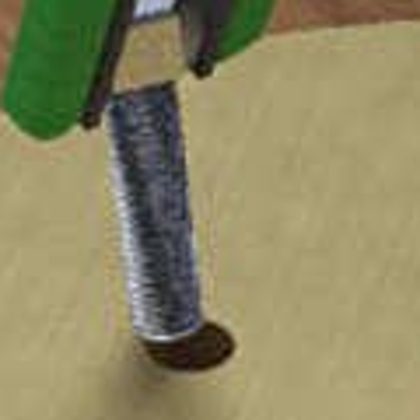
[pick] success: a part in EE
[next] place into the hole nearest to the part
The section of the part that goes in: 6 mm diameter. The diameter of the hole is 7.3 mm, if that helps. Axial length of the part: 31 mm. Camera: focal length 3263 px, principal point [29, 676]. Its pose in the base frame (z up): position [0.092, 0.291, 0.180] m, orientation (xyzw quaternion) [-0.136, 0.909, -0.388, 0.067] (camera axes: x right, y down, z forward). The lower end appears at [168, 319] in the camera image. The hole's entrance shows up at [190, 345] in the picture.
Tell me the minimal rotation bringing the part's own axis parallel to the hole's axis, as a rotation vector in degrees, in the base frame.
[2, -6, 0]
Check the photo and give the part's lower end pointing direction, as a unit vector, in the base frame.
[-0.10, -0.04, -0.99]
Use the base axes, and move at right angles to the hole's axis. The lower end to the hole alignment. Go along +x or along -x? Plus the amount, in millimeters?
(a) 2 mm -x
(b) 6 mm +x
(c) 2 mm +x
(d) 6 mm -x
a
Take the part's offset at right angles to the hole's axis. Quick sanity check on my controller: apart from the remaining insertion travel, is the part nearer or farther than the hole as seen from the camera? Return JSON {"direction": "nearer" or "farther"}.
{"direction": "farther"}
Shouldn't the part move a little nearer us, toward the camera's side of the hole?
Yes
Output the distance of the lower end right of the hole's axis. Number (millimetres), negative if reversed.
-2
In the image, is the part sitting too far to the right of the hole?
No
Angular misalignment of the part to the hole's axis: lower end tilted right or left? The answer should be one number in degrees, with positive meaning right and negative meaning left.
6
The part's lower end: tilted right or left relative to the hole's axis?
Right
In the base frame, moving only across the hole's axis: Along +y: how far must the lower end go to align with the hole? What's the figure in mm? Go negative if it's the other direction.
1
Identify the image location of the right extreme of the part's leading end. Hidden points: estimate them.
[203, 317]
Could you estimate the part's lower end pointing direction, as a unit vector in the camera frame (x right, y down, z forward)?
[0.13, 0.71, 0.69]
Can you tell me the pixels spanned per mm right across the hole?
12.4
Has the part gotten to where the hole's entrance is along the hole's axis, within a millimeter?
Yes
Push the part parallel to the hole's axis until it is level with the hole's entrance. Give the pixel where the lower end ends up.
[168, 329]
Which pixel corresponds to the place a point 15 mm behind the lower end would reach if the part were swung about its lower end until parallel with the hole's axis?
[170, 165]
